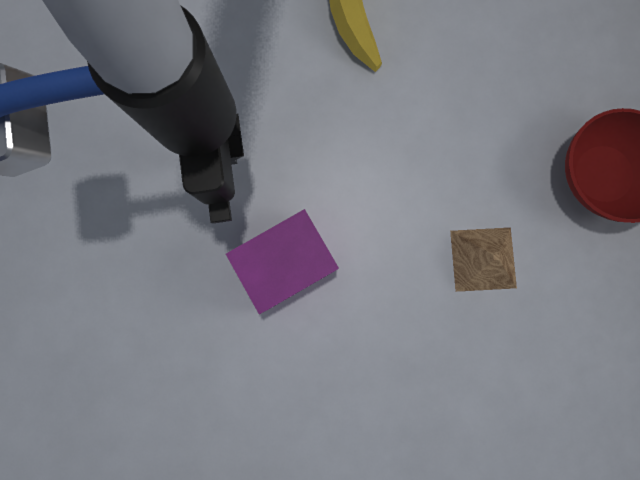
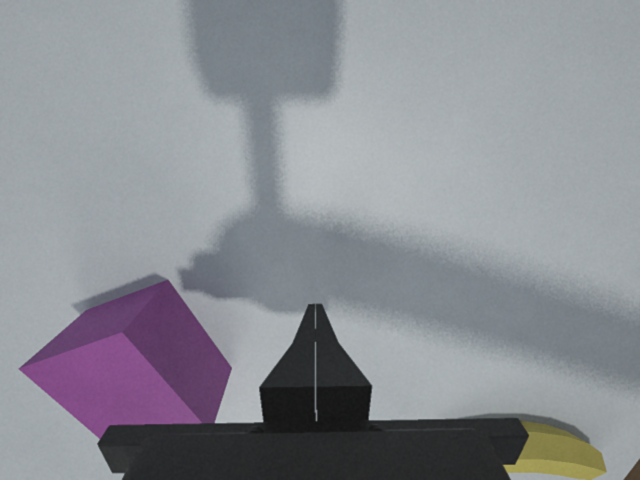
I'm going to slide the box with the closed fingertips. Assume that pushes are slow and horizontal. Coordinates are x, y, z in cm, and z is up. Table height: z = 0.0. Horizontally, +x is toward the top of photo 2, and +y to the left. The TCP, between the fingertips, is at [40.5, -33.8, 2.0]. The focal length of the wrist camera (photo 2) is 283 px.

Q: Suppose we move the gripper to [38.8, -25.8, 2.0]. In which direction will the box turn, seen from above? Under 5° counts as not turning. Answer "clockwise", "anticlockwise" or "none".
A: anticlockwise

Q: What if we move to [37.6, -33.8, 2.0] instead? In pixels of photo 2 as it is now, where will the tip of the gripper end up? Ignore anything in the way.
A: [315, 358]

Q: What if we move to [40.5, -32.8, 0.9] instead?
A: [296, 301]
